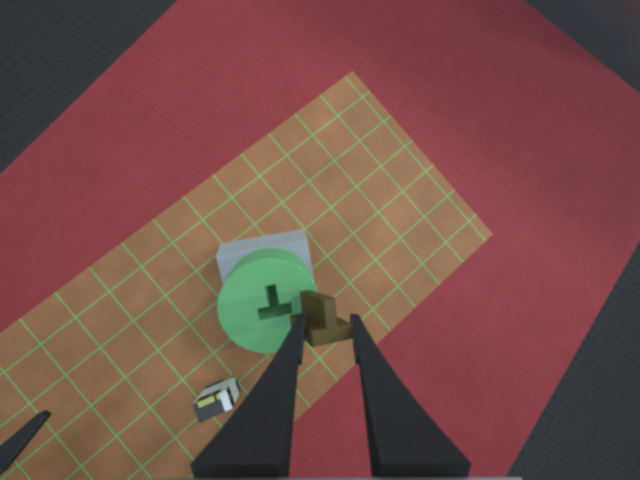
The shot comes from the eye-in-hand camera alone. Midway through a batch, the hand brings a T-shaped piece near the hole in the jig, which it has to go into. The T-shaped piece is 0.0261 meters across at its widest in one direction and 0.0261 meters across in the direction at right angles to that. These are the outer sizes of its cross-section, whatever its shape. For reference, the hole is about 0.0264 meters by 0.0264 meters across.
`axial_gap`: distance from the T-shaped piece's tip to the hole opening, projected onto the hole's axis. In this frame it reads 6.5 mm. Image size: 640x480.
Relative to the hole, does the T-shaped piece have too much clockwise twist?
Yes.
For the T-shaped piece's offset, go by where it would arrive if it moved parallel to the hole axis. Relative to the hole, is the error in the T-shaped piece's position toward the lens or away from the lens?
Away from the lens
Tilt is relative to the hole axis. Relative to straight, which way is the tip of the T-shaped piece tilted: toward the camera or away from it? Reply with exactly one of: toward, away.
away
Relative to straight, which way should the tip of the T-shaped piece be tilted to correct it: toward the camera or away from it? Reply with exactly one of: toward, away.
toward
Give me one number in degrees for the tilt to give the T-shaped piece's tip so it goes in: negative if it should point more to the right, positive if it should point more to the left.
-12°
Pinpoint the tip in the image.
(305, 307)
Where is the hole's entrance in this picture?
(273, 301)
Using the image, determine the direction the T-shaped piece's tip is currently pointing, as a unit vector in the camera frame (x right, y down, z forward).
[-0.33, 0.07, 0.94]
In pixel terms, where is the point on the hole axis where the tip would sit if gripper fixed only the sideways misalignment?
(273, 305)
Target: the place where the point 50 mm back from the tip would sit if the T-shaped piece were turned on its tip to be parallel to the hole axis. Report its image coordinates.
(313, 341)
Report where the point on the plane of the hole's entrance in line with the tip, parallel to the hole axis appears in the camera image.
(305, 303)
